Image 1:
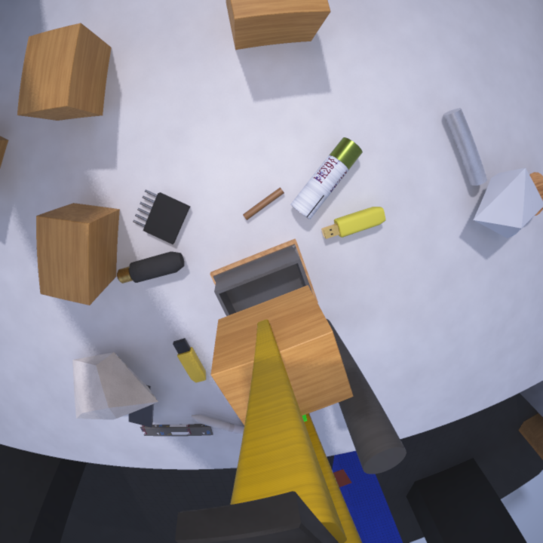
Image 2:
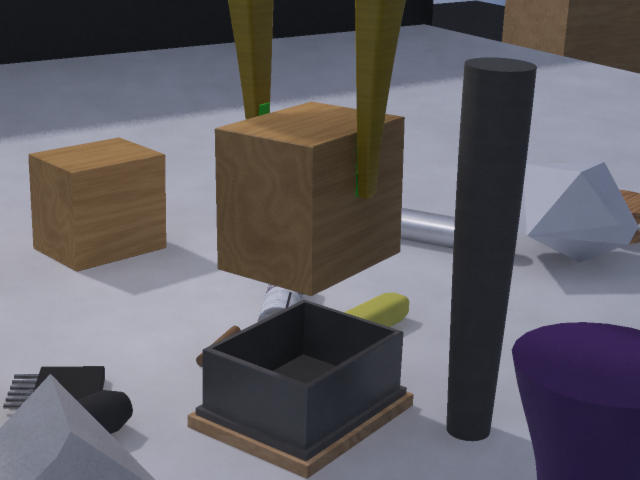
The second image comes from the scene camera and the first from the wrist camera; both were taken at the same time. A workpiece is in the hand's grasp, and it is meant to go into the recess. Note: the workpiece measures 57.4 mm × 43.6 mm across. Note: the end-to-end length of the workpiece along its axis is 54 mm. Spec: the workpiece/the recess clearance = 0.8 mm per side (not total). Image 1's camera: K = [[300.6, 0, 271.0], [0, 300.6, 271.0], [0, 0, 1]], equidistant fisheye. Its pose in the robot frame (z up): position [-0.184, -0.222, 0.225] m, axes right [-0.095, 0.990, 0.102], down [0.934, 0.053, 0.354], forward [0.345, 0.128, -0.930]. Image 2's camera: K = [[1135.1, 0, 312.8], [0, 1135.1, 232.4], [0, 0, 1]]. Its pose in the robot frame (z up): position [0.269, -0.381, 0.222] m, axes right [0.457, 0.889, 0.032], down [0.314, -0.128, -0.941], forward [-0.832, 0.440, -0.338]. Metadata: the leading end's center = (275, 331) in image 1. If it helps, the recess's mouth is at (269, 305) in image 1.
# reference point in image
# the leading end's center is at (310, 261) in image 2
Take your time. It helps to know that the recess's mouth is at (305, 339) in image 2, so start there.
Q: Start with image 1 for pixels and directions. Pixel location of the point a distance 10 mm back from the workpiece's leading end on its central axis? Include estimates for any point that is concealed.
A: (277, 340)

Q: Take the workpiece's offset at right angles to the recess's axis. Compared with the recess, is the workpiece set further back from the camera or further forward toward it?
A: Further back

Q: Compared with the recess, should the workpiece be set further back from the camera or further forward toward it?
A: Further forward

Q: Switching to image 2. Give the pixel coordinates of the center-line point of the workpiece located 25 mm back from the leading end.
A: (311, 198)

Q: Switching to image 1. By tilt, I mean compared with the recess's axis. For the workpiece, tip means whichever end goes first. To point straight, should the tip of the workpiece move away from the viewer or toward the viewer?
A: toward

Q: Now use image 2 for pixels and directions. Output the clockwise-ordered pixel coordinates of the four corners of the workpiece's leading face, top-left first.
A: (217, 269), (310, 230), (400, 252), (311, 296)

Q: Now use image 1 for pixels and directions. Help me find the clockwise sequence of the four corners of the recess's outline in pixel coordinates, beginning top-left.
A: (218, 293), (297, 263), (316, 315), (243, 343)

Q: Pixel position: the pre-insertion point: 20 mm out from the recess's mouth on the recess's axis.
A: (272, 319)

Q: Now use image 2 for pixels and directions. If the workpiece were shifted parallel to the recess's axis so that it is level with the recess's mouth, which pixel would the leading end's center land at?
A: (308, 340)

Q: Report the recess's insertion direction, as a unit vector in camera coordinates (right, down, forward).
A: [-0.03, 0.94, 0.34]

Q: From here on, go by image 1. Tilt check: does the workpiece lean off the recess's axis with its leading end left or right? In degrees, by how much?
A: 0°

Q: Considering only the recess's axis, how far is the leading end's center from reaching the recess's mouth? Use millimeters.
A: 33.2 mm

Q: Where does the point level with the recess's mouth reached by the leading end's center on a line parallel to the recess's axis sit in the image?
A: (270, 307)

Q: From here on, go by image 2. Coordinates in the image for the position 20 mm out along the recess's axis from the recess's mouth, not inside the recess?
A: (307, 292)

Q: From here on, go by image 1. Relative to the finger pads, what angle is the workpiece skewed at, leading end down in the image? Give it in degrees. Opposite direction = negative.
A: 0
